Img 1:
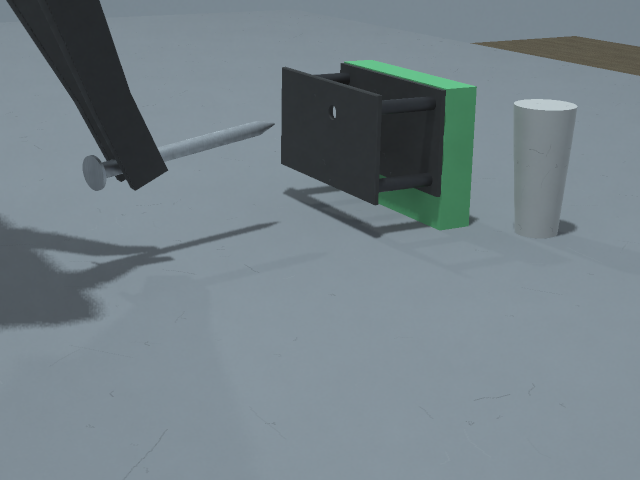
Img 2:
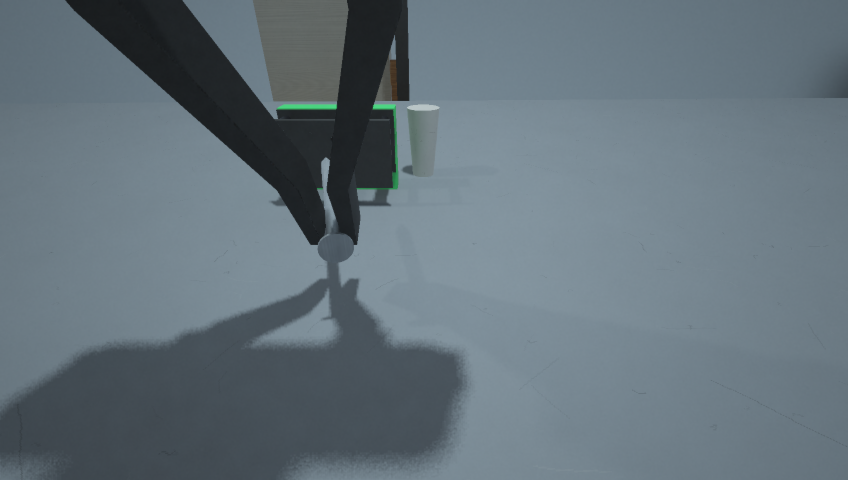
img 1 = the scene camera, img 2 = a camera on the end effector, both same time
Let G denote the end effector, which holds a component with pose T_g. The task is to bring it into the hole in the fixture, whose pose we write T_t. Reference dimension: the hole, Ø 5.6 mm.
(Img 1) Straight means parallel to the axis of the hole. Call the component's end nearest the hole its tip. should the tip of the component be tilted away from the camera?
no
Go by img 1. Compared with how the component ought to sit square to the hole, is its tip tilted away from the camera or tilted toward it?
Away from the camera
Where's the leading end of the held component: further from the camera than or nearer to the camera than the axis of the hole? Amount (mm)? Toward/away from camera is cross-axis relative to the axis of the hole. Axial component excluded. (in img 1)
Further, 0.3 mm
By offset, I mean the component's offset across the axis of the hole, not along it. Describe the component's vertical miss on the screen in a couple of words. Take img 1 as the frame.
Too far down
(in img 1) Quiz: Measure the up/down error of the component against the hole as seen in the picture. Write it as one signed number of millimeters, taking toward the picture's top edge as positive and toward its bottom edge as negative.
-2.2 mm
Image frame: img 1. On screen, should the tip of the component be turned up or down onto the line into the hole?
down
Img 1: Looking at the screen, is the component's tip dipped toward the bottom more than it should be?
No
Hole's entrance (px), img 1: (332, 112)
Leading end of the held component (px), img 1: (274, 123)
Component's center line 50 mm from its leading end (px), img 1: (163, 153)
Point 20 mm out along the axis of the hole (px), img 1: (284, 116)
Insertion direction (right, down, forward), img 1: [0.87, -0.13, 0.48]
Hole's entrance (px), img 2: (335, 140)
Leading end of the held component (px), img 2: (325, 158)
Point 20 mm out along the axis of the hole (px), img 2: (326, 151)
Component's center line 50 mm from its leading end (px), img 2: (331, 206)
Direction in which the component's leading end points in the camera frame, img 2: [-0.26, -0.56, 0.79]
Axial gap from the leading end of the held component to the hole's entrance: 24.4 mm
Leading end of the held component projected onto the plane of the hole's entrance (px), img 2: (336, 144)
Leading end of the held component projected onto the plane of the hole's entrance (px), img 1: (332, 118)
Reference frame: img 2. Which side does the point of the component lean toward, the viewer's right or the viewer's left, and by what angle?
The viewer's left, 15°
